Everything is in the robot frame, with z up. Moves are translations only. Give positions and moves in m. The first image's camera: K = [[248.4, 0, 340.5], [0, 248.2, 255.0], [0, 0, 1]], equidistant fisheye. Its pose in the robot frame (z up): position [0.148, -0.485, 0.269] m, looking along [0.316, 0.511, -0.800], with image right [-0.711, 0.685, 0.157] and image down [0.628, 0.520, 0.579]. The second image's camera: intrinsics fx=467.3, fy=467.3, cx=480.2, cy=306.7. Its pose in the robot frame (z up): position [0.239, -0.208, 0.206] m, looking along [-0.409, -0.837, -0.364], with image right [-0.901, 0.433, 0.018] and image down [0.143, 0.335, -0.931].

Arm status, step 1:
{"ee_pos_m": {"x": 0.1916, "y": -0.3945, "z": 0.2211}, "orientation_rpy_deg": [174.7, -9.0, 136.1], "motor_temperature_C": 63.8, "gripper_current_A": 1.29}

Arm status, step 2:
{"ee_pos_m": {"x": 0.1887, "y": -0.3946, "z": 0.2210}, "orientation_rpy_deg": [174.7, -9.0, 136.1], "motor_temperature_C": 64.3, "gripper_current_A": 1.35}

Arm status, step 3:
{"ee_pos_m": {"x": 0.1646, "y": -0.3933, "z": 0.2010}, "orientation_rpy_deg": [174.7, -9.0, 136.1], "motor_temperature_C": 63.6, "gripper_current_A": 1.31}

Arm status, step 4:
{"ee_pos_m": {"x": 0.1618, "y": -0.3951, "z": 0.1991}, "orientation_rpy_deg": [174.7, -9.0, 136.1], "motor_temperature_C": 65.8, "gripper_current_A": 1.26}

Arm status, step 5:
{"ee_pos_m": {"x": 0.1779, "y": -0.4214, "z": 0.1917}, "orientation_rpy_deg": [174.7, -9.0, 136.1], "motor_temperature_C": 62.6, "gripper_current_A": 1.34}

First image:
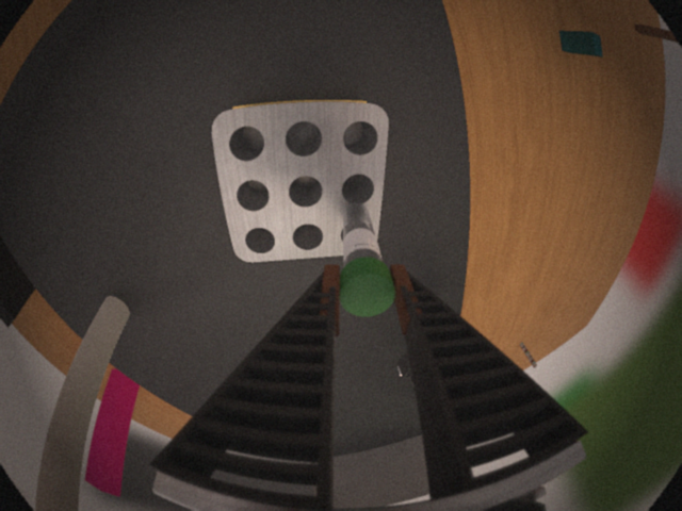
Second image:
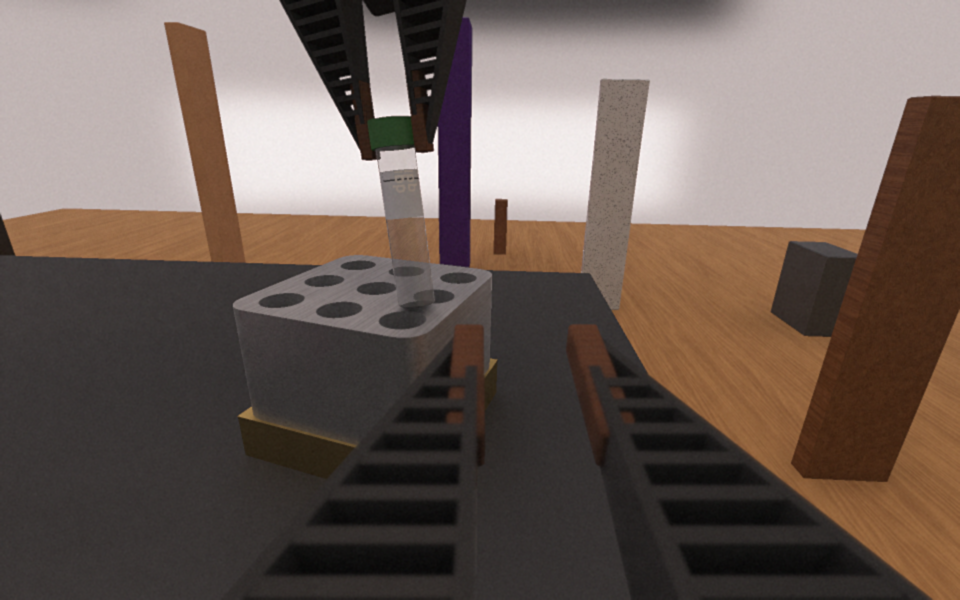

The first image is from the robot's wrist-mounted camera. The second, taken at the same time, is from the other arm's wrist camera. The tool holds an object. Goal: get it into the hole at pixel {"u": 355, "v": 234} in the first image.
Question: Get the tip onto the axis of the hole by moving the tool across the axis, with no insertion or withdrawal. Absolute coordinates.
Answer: {"x": 0.1886, "y": -0.4095, "z": 0.1917}

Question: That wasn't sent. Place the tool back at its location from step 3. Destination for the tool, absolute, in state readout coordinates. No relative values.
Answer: {"x": 0.1646, "y": -0.3933, "z": 0.2010}
